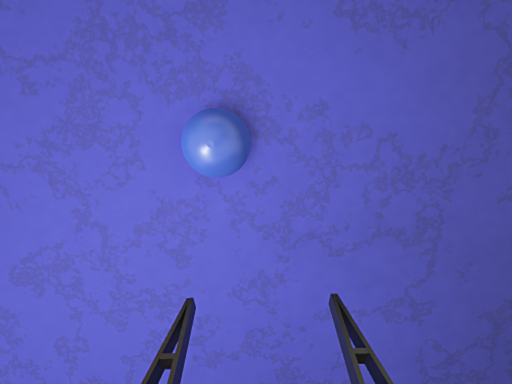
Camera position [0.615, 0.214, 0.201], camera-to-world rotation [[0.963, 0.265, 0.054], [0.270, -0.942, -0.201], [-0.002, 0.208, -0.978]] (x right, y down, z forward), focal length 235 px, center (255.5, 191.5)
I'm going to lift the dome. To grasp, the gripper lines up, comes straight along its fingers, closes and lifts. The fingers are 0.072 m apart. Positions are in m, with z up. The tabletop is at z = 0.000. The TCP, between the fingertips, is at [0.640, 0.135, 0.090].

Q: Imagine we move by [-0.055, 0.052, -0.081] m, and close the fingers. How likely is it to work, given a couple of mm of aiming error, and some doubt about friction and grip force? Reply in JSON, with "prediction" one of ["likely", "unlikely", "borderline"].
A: {"prediction": "borderline"}

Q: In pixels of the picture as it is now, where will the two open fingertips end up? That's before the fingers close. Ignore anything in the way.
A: [168, 166] and [256, 163]

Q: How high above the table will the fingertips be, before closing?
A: 0.009 m

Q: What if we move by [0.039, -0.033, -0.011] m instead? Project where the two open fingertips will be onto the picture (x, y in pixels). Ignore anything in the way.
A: [250, 350] and [366, 346]

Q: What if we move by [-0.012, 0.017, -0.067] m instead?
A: [206, 224] and [297, 221]

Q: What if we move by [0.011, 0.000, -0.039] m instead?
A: [225, 269] and [327, 265]

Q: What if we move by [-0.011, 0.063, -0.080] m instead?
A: [223, 167] and [312, 164]

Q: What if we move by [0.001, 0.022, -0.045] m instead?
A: [218, 233] and [321, 230]

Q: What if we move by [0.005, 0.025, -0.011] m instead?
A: [217, 253] and [346, 249]

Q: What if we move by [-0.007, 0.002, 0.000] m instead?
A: [182, 295] and [317, 291]

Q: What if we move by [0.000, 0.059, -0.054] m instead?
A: [232, 181] and [334, 177]
